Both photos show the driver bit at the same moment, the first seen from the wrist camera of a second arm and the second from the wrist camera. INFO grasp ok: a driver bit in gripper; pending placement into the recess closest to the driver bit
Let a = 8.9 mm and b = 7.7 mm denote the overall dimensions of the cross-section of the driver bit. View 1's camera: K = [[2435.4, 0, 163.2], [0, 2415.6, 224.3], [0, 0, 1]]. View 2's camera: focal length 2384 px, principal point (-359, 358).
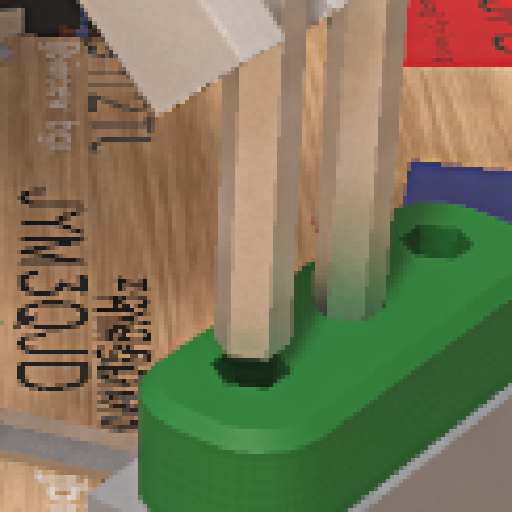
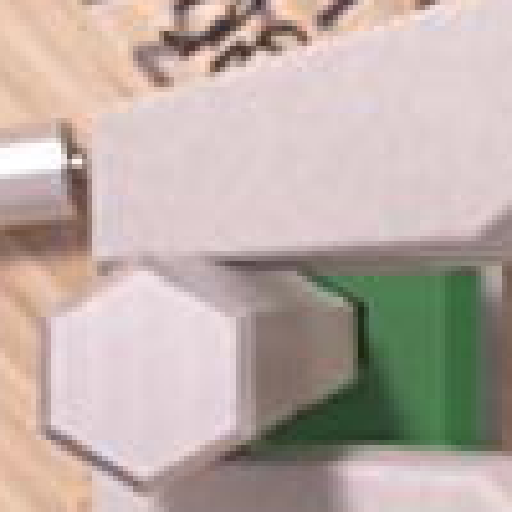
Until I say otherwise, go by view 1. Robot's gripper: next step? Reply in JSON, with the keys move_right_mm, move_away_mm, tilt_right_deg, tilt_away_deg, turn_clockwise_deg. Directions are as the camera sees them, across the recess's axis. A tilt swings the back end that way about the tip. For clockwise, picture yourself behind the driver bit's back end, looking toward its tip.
{"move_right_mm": 0.1, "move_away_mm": 0.1, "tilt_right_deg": 0, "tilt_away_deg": 0, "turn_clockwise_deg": 0}
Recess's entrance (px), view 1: (251, 367)
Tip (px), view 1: (251, 343)
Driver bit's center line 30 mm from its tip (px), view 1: (262, 115)
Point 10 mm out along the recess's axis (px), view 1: (254, 294)
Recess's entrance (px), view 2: (297, 341)
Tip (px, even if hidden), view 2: (293, 340)
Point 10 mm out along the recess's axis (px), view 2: (284, 344)
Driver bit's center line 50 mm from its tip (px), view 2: (201, 361)
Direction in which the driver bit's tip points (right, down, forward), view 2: [0.34, -0.03, 0.94]
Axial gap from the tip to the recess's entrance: 3.4 mm
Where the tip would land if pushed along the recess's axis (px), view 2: (297, 339)
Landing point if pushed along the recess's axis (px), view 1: (250, 368)
